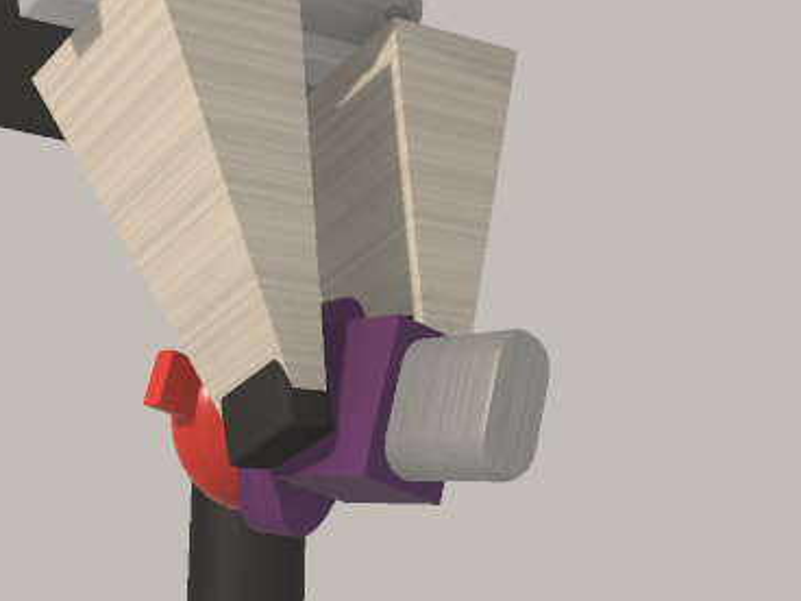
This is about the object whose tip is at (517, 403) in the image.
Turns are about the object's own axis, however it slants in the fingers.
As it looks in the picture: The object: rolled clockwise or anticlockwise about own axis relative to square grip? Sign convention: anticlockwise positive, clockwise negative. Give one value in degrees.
-13
